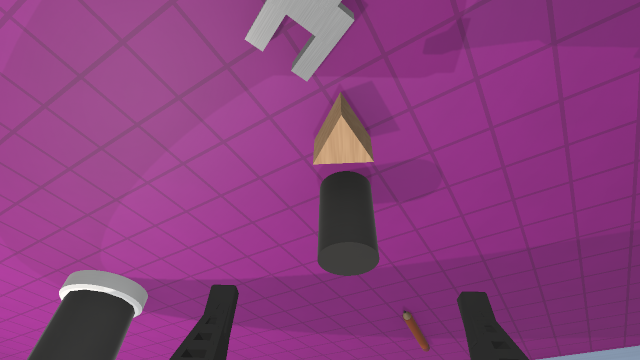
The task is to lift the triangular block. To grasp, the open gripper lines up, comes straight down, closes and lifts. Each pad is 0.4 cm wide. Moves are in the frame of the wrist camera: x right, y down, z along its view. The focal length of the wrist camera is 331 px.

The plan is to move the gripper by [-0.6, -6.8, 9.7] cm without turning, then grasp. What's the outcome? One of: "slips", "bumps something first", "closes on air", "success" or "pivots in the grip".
success

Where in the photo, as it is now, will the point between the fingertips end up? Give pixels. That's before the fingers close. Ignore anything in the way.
[327, 144]

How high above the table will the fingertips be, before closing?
1.0 cm
